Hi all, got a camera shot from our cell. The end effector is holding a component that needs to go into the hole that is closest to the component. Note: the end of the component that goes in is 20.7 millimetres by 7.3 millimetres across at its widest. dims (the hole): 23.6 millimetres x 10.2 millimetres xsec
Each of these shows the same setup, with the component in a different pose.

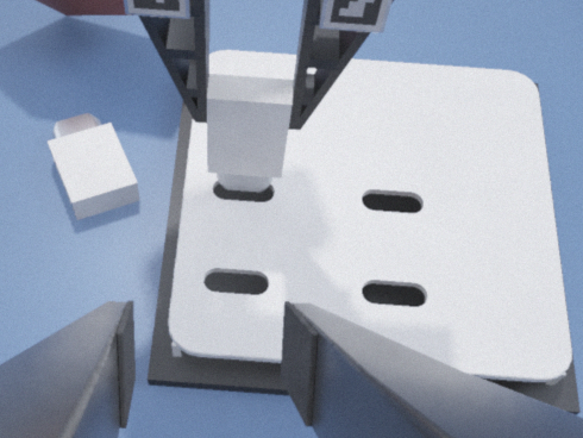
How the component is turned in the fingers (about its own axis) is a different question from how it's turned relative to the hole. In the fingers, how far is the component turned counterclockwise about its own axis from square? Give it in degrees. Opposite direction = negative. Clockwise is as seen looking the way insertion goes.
0.0

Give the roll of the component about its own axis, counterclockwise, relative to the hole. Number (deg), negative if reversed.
0.0

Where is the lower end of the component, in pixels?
[244, 184]

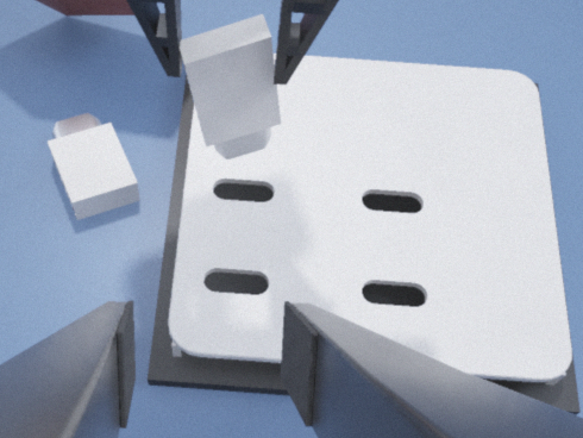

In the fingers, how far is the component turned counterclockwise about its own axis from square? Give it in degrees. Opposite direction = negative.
16.9

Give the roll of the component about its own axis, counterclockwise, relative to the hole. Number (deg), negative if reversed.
17.0

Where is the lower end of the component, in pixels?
[244, 148]

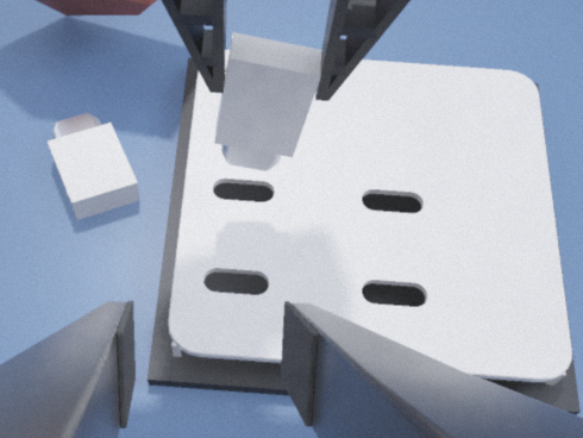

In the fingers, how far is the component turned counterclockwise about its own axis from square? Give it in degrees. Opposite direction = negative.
0.0

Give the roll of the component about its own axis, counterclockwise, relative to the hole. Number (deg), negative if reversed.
0.0

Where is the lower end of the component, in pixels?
[248, 161]

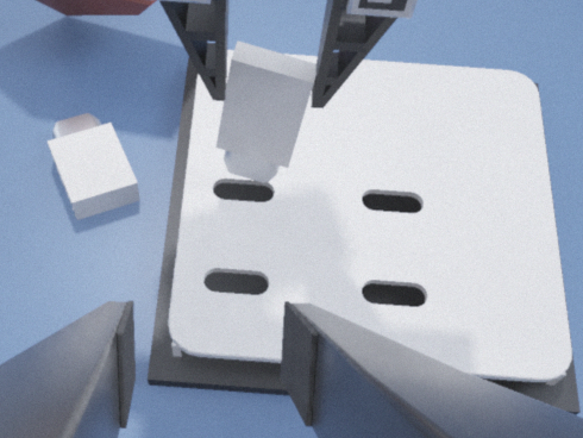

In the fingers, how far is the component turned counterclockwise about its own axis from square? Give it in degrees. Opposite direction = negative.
-7.8

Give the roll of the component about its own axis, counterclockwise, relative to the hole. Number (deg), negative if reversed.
-8.4

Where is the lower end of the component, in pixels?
[248, 173]

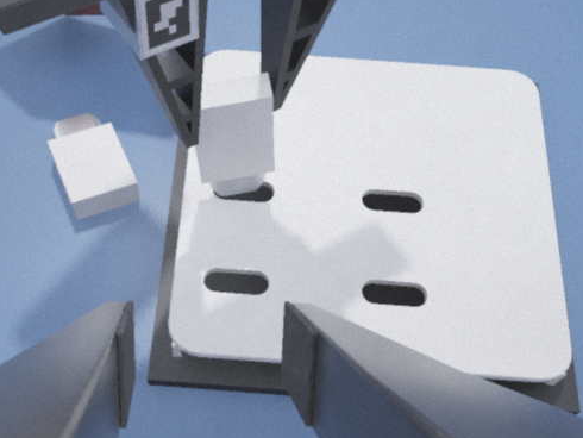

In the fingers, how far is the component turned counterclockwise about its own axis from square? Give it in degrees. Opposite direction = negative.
-24.3

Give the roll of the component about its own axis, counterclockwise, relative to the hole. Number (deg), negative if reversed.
11.8

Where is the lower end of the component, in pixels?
[238, 187]

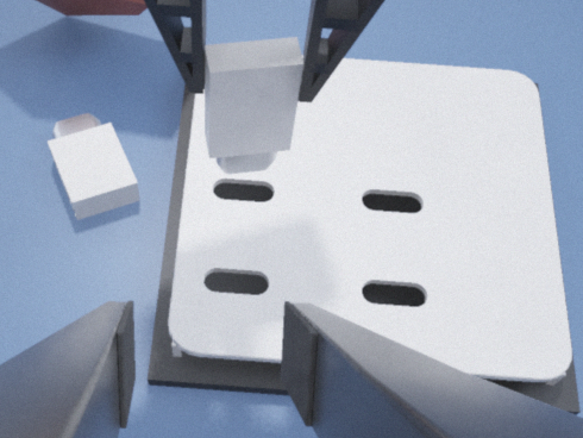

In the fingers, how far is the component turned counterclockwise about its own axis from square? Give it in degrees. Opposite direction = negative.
13.2

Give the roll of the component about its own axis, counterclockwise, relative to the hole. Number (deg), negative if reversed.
13.2

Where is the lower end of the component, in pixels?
[245, 165]

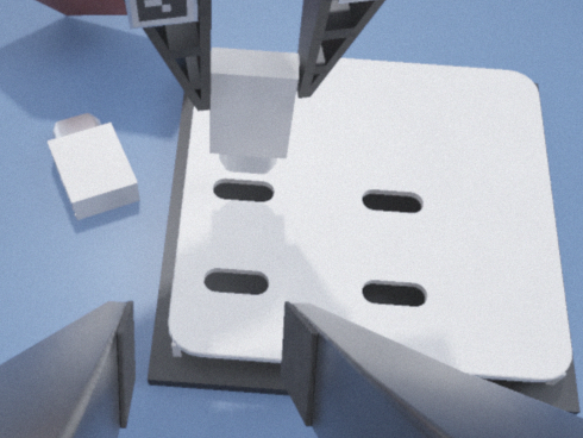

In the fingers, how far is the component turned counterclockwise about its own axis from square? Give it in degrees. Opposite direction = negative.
-13.0

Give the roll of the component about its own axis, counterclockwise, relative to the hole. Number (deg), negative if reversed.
0.0

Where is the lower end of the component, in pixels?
[247, 166]
